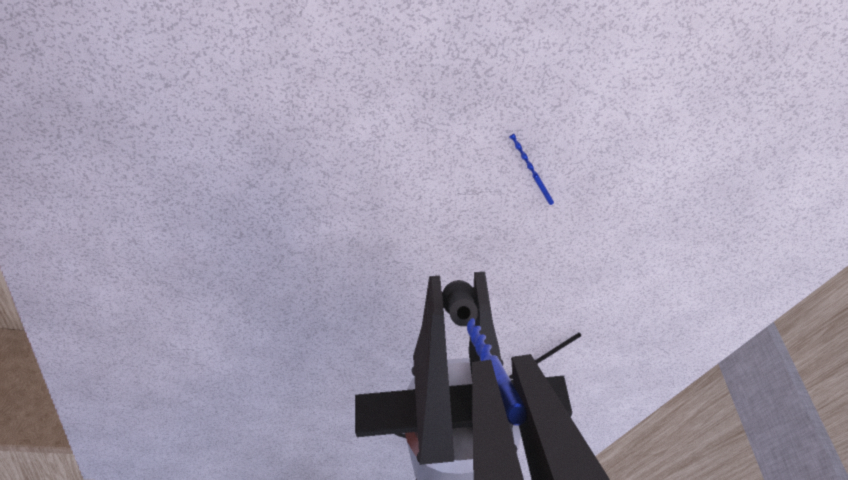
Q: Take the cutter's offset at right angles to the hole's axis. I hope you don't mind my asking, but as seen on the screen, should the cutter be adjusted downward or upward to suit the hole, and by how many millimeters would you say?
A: Upward, 1.3 mm

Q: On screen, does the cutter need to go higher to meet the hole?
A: Yes

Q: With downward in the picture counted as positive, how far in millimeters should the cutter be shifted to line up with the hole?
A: -1.3 mm

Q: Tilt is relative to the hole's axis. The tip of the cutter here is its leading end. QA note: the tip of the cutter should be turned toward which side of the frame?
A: Right

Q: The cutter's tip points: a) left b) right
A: a

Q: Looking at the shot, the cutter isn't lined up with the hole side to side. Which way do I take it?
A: Left
